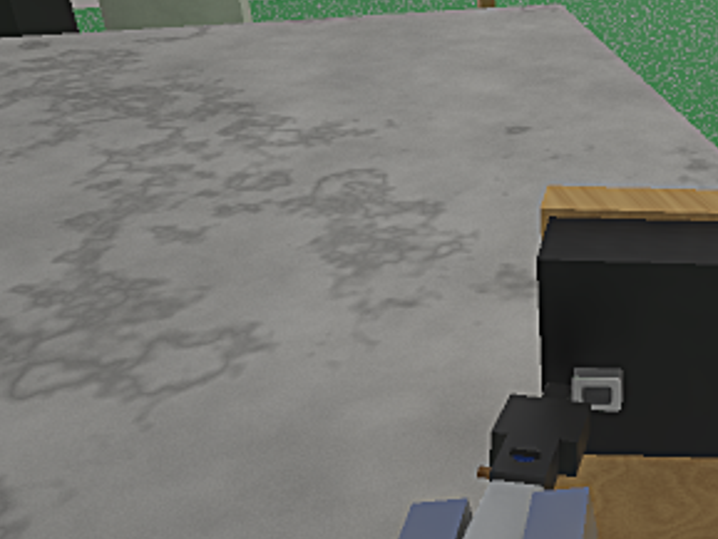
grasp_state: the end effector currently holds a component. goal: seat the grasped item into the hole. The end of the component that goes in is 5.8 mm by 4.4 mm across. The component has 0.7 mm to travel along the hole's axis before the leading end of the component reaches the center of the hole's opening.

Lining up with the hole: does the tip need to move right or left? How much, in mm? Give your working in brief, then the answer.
Tip at (559, 392), hole at (596, 395)
Gap along the axis ≈ 0.7 mm
Pushed straight in, it lands at (559, 390)
Its miss has a component of 37.3 px left
Scale that way ≈ 4.56 px/mm
Offset = 37.3 / 4.56 = 8.2 mm
Final answer: 8.2 mm right

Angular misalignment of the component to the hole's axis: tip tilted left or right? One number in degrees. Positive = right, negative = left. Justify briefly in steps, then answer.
Tip at (559, 392)
30 mm back along its center line: (523, 477)
If it were straight, that would be at (538, 500)
The difference has a component of 17.8 px left
At about 5.46 px/mm, that's 17.8 / 5.46 = 3.3 mm
Its tail end leans asin(3.3 / 30) = 6° that way, so its tip points right
Final answer: +6

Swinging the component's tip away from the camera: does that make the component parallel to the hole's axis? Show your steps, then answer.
Tip at (559, 392)
30 mm back along its center line: (523, 477)
If it were straight, that would be at (538, 500)
The difference has a component of 19.0 px towards the camera
At about 4.04 px/mm, that's 19.0 / 4.04 = 4.7 mm
Its tail end leans asin(4.7 / 30) = 9° that way, so its tip points away from the camera
Final answer: No
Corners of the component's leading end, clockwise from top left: (546, 381), (573, 384), (572, 402), (546, 399)
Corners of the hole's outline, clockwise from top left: (581, 385), (612, 386), (612, 404), (582, 404)
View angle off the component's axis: 32 deg
